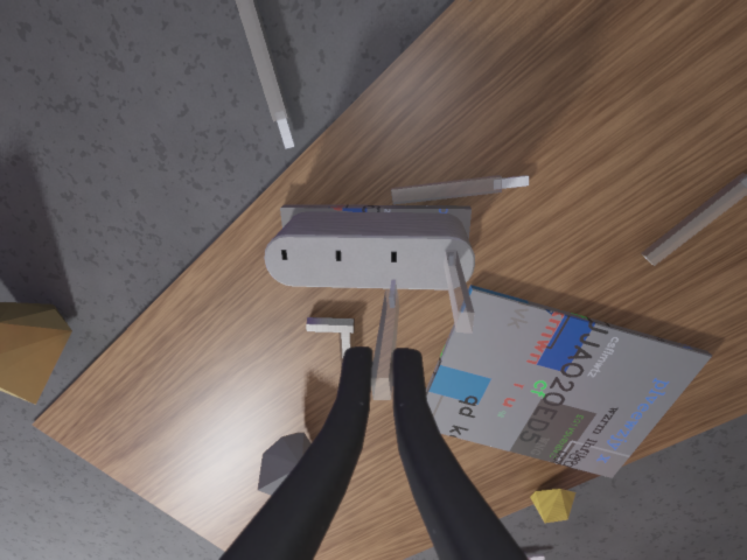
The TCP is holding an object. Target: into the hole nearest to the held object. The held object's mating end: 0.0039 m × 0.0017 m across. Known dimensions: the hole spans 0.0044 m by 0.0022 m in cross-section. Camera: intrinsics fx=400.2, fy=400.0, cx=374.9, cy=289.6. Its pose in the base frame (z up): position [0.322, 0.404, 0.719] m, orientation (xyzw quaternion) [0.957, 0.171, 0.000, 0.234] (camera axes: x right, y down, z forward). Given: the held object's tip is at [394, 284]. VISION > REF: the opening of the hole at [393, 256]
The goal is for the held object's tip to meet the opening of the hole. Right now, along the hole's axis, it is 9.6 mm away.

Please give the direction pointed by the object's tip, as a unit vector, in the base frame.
[0.02, 0.00, -1.00]

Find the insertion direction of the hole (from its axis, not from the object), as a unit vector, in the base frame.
[0.00, 0.00, -1.00]

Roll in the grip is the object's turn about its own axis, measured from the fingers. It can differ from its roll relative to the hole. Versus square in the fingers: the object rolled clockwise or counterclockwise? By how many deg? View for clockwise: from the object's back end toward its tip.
Unclear from this view: somewhere between 9° clockwise and 19° counterclockwise. A closer look or another angle would help.

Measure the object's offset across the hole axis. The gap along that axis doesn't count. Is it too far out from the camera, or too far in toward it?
Too far out from the camera, 6.6 mm.

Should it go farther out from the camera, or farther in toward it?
Farther in toward the camera, 6.6 mm.

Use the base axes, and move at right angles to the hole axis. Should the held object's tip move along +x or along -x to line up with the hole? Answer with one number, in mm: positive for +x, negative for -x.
-2.8

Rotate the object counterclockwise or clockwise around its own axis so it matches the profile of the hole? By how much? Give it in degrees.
Hard to tell from this view: somewhere between 27° clockwise and 2° counterclockwise. I'd look again from closer, or from another side.

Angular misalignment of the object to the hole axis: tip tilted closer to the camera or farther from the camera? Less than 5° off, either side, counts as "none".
none

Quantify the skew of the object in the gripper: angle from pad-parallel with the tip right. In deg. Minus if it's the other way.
4

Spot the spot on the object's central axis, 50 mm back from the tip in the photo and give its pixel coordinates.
[383, 370]

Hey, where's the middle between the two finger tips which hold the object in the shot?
[382, 355]

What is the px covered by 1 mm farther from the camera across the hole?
2.5

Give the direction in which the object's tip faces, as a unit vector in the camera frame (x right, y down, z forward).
[0.10, -0.44, 0.89]

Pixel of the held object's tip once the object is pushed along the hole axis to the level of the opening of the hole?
[395, 273]

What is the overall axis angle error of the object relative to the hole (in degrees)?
1°
